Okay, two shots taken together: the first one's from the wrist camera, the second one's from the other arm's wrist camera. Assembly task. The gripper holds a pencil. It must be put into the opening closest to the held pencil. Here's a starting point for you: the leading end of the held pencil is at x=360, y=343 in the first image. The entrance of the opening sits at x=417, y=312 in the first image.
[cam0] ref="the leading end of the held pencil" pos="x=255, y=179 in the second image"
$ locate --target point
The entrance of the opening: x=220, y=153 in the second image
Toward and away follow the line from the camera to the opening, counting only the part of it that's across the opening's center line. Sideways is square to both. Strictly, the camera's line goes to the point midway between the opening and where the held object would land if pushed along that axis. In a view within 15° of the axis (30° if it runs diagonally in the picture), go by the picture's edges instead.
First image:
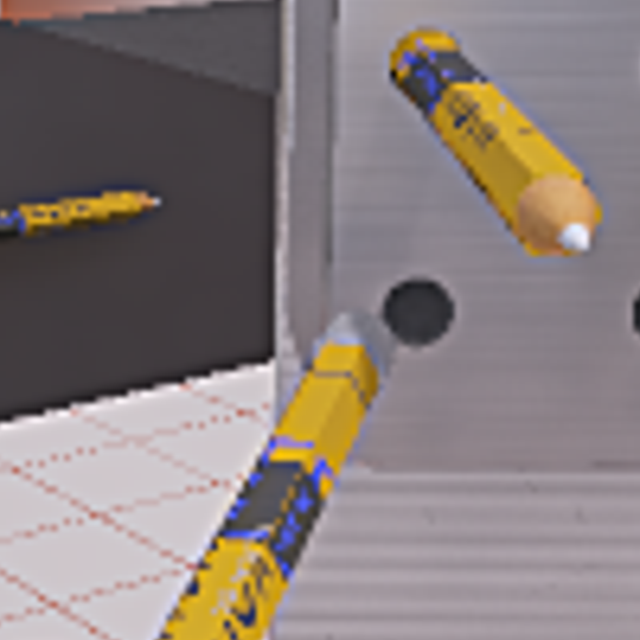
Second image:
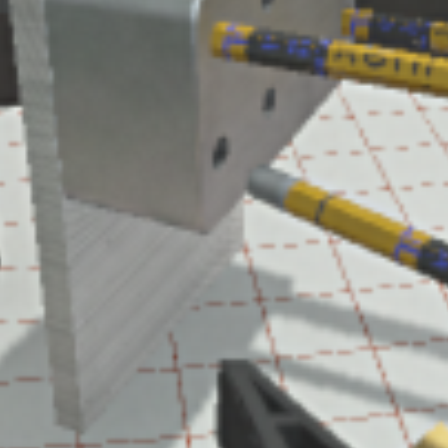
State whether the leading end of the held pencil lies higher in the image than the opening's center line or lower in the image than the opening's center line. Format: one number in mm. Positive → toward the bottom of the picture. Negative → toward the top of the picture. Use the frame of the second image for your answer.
4.2
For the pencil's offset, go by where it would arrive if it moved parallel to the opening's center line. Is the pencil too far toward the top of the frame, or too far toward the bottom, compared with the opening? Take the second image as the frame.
Too far toward the bottom
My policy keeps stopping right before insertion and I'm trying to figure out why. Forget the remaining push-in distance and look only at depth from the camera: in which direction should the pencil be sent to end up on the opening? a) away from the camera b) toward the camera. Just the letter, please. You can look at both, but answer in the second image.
a
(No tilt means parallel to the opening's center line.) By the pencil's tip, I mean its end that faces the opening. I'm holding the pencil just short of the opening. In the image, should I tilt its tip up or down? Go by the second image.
Down
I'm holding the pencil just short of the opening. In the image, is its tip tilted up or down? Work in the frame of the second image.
Up
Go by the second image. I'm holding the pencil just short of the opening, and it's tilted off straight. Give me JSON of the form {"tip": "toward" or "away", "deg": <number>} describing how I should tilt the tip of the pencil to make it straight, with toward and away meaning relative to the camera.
{"tip": "toward", "deg": 14}
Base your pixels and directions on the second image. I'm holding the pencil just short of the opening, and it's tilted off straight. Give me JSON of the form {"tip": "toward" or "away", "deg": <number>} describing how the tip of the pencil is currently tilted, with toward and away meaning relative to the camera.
{"tip": "away", "deg": 14}
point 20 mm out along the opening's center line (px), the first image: x=446, y=366
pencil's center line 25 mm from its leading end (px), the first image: x=322, y=417
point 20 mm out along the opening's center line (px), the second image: x=297, y=170
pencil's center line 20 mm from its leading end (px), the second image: x=324, y=209
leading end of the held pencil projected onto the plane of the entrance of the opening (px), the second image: x=205, y=168
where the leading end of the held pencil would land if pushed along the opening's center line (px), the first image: x=345, y=309
